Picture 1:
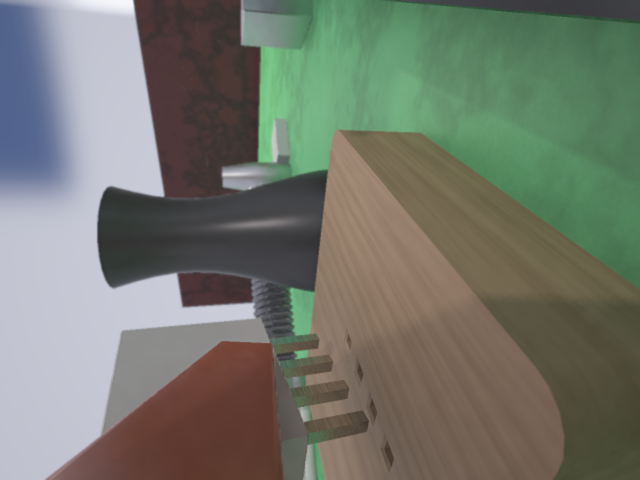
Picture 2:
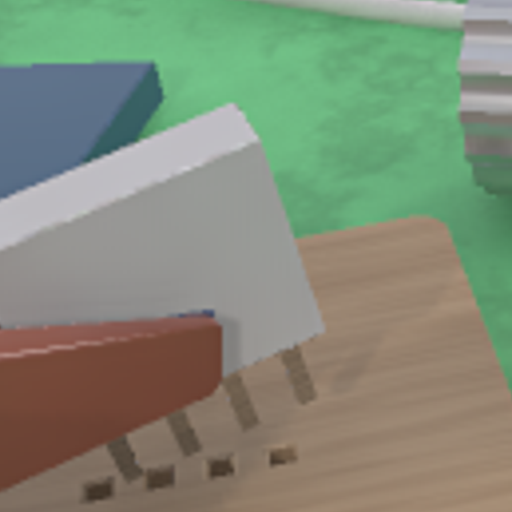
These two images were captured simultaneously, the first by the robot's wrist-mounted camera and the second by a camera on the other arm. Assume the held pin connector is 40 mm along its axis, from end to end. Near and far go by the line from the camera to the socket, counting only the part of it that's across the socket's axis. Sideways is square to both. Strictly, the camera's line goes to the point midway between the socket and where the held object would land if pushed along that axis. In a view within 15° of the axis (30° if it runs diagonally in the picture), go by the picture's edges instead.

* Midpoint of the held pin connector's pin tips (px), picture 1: (337, 375)
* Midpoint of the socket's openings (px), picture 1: (364, 389)
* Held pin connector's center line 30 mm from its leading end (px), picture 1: (174, 400)
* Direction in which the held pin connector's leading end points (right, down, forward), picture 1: [0.93, -0.02, 0.36]
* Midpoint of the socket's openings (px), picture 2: (189, 471)
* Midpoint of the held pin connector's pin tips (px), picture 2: (220, 434)
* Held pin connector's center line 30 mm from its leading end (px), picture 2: (136, 250)
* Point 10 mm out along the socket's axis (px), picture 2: (171, 411)
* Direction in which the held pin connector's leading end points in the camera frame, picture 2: [0.22, 0.65, 0.73]
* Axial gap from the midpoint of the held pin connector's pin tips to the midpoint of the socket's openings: 3.8 mm
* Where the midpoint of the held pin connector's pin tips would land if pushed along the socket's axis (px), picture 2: (226, 457)
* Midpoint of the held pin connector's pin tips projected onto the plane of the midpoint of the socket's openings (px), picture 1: (356, 373)
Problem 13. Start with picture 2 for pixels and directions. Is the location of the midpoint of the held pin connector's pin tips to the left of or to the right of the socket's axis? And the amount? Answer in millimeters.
Right, 5.1 mm
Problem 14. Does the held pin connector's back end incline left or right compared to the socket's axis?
Left
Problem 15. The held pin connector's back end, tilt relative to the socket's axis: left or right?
Left
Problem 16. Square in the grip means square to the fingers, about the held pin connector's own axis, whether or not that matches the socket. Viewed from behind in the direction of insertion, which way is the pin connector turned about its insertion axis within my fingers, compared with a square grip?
Clockwise
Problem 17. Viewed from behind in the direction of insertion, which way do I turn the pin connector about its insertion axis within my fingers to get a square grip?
Anticlockwise
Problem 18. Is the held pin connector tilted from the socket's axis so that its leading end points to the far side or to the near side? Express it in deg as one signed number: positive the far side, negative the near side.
4.2
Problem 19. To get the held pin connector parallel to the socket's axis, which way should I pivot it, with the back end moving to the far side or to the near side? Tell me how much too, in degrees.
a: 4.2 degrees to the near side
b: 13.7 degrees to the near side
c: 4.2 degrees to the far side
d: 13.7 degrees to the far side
c
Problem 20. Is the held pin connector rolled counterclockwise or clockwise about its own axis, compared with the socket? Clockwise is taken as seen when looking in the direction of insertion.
Counterclockwise
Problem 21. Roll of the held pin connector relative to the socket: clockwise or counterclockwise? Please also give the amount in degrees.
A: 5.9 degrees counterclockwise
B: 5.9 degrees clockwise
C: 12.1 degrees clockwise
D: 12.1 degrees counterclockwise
D
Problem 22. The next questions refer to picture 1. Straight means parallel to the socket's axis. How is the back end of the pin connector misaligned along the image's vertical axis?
Tilted down
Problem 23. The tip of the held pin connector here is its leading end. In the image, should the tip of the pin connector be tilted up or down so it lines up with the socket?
down
